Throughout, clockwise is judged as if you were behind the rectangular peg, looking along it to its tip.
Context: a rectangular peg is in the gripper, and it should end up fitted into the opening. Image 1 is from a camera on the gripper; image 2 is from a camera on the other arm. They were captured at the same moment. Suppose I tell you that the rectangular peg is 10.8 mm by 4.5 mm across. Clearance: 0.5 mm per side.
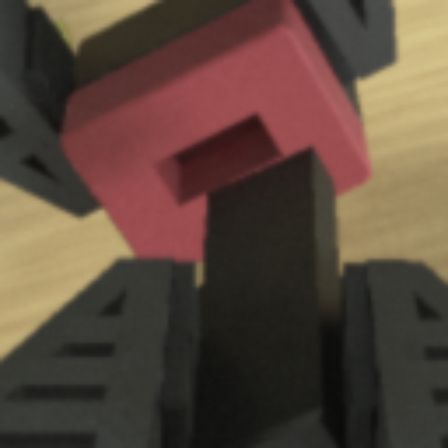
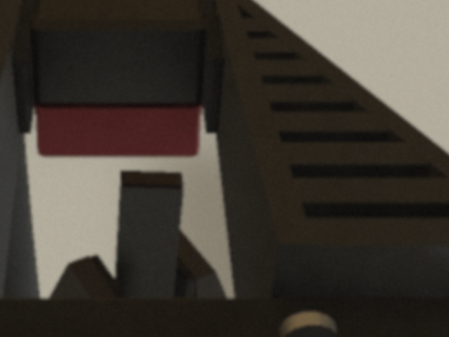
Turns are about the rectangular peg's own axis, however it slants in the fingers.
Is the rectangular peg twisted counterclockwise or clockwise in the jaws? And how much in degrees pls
29° counterclockwise

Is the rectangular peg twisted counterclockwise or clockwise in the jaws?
counterclockwise
